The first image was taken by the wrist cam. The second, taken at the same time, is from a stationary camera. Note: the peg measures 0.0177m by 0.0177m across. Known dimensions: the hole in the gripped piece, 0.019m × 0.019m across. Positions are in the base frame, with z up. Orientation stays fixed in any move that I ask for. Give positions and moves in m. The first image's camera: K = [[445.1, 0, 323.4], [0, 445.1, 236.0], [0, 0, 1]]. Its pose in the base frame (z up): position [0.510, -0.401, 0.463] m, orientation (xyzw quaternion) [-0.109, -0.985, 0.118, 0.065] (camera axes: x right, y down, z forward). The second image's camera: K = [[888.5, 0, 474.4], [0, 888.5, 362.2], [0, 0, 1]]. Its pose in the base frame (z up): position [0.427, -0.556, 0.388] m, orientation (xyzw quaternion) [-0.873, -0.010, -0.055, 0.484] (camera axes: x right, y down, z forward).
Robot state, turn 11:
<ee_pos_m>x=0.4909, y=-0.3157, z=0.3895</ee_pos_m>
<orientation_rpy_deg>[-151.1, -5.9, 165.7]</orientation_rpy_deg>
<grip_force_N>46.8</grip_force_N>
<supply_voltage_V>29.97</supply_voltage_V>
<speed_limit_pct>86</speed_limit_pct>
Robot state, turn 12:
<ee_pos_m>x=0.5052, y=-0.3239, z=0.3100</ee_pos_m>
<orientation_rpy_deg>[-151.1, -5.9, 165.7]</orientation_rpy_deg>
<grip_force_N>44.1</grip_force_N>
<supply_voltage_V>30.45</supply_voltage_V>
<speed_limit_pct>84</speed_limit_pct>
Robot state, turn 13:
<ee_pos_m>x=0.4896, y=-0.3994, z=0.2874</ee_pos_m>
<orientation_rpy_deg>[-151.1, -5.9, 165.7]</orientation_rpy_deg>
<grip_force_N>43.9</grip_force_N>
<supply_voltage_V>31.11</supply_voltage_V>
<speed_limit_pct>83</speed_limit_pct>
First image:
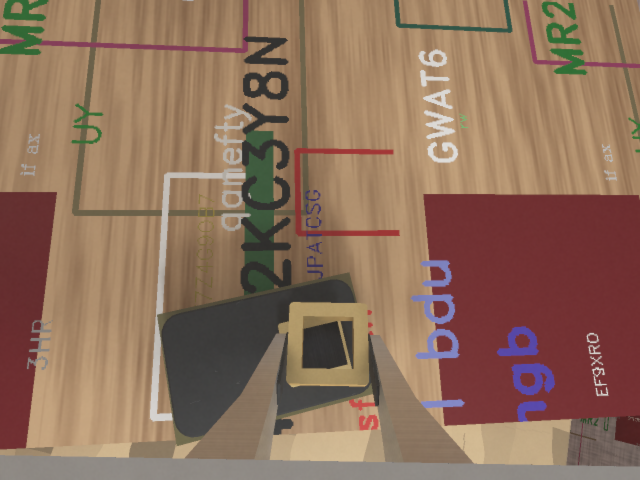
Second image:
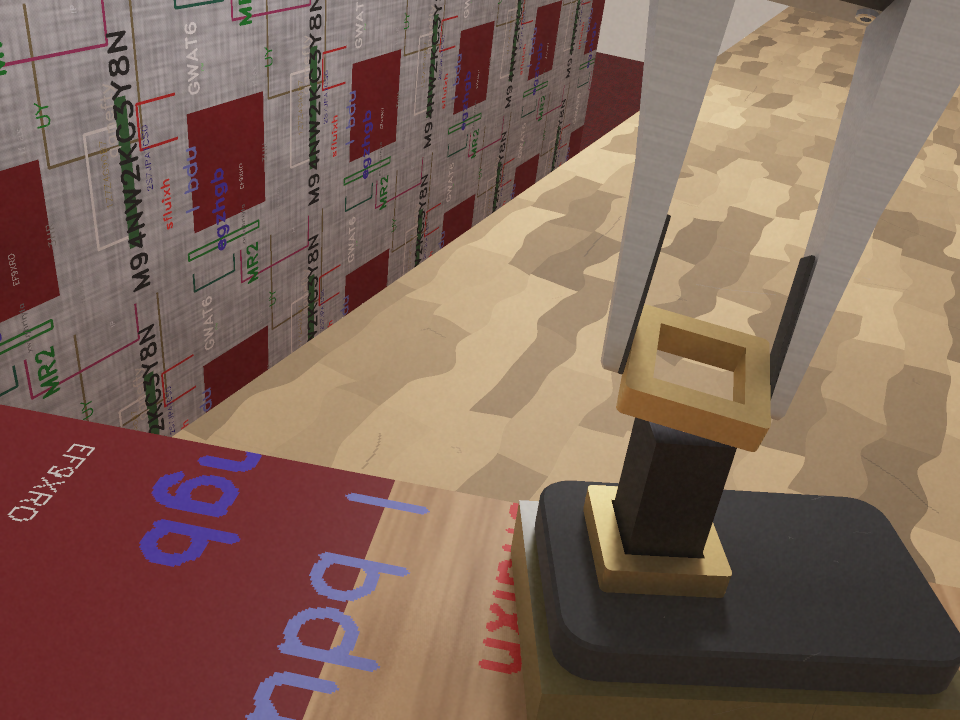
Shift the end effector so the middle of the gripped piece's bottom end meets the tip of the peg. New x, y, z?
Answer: x=0.4913, y=-0.3990, z=0.2782
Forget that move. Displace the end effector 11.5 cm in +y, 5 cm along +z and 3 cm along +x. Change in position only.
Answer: x=0.0300, y=0.1150, z=0.0500
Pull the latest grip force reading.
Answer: 43.9 N
